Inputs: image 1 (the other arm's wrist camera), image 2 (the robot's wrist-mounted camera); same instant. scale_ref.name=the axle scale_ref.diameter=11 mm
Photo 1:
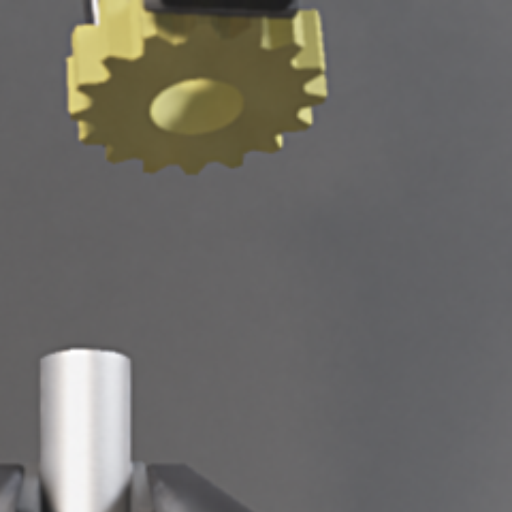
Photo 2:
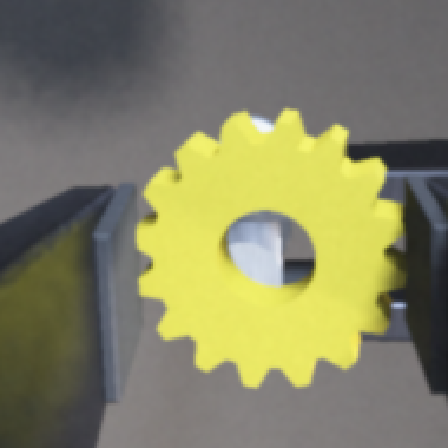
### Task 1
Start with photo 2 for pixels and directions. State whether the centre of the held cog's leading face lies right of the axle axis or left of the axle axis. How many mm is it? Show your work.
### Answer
Leading end at (275, 240), axle at (244, 279)
Gap along the axis ≈ 31.1 mm
Pushed straight on, it lands at (272, 188)
Its miss has a component of 28.3 px right
Scale that way ≈ 6.94 px/mm
Offset = 28.3 / 6.94 = 4.1 mm
Answer: Right, 4.1 mm

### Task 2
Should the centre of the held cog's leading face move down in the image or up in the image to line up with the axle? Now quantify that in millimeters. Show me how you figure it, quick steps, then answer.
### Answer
Leading end at (275, 240), axle at (244, 279)
Gap along the axis ≈ 31.1 mm
Pushed straight on, it lands at (272, 188)
Its miss has a component of 91.3 px up in the image
Scale that way ≈ 6.74 px/mm
Offset = 91.3 / 6.74 = 13.5 mm
Answer: Down, 13.5 mm

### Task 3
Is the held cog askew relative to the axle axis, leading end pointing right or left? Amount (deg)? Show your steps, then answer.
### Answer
Leading end at (275, 240)
10 mm back along its center line: (263, 264)
If it were straight, that would be at (275, 262)
The difference has a component of 12.3 px left
At about 9.04 px/mm, that's 12.3 / 9.04 = 1.4 mm
Its back end leans asin(1.4 / 10) = 8° that way, so its leading end points right
Answer: Right, 8°

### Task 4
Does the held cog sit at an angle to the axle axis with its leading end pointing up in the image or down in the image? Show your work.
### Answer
Leading end at (275, 240)
10 mm back along its center line: (263, 264)
If it were straight, that would be at (275, 262)
The difference has a component of 2.8 px down in the image
At about 8.73 px/mm, that's 2.8 / 8.73 = 0.3 mm
Its back end leans asin(0.3 / 10) = 2° that way, so its leading end points up in the image
Answer: Up
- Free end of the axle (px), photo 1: (85, 361)
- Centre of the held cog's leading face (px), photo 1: (197, 108)
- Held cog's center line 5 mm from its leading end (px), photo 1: (194, 72)
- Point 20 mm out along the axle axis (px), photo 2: (242, 321)
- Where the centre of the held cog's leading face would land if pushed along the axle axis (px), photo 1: (200, 355)

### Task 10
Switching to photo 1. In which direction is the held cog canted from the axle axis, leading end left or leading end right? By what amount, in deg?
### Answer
Right, 3°
